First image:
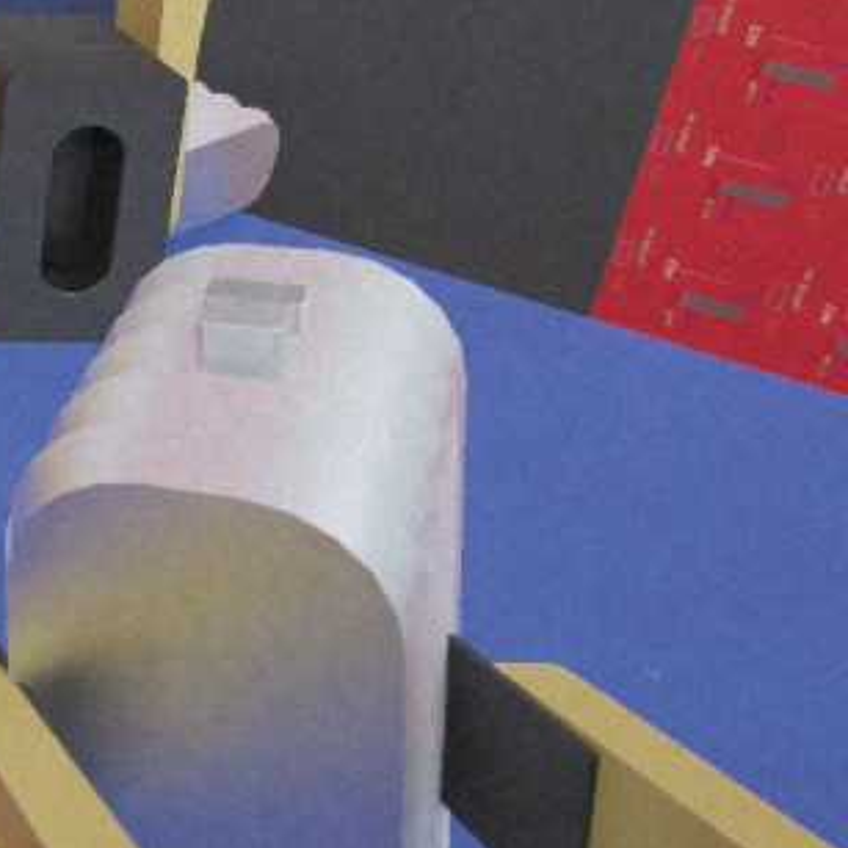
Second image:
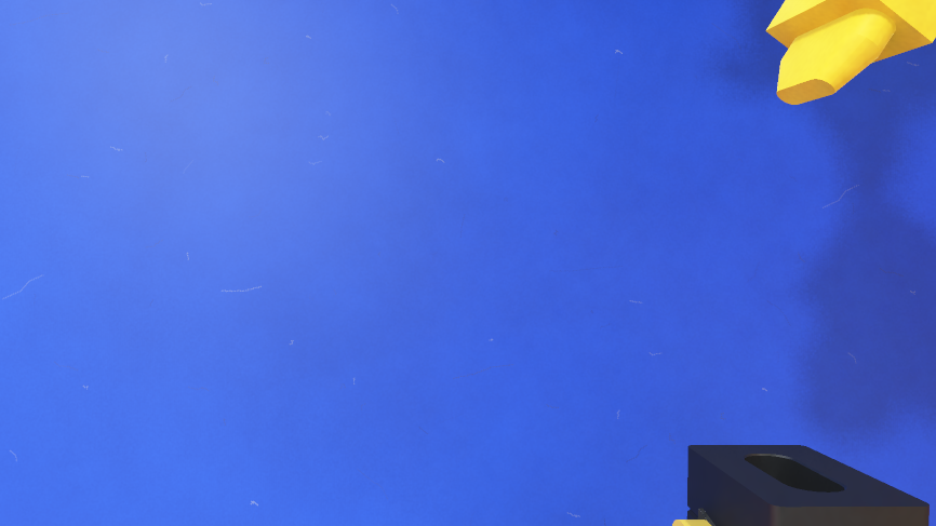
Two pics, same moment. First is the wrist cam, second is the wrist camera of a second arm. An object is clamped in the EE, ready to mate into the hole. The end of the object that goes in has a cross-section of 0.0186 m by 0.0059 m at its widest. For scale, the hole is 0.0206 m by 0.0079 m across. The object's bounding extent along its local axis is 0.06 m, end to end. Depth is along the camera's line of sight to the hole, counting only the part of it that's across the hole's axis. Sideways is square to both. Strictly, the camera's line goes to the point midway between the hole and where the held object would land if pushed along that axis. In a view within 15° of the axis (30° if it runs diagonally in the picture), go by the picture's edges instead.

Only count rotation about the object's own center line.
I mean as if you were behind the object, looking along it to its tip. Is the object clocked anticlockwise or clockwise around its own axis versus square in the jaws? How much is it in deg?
Anticlockwise, 7°
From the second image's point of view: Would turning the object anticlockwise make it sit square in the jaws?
Yes
